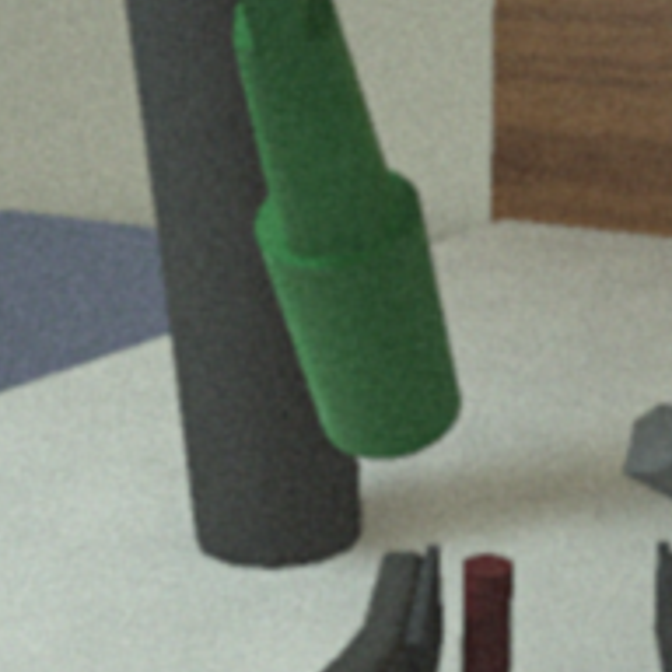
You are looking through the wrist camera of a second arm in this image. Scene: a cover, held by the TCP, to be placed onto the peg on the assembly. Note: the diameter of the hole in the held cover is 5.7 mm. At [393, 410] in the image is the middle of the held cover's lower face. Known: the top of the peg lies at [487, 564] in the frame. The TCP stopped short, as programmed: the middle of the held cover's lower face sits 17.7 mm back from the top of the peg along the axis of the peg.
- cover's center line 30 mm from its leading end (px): [308, 107]
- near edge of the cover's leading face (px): [397, 461]
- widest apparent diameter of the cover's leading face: 140 px
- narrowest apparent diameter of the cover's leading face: 98 px
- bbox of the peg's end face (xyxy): [461, 553, 514, 575]
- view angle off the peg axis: 65 degrees
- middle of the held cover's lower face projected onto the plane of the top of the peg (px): [397, 583]
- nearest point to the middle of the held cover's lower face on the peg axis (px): [490, 396]

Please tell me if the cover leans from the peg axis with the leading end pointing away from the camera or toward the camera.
away

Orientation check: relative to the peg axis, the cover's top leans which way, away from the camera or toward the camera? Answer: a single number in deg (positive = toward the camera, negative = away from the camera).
27

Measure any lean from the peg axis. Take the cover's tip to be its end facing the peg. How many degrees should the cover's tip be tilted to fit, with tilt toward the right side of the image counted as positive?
-9°

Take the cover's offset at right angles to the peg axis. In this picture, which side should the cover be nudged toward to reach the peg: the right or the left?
It should be nudged toward the right.

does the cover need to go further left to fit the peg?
no

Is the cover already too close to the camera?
Yes

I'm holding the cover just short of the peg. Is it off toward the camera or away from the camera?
It's off toward the camera.
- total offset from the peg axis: 10.1 mm
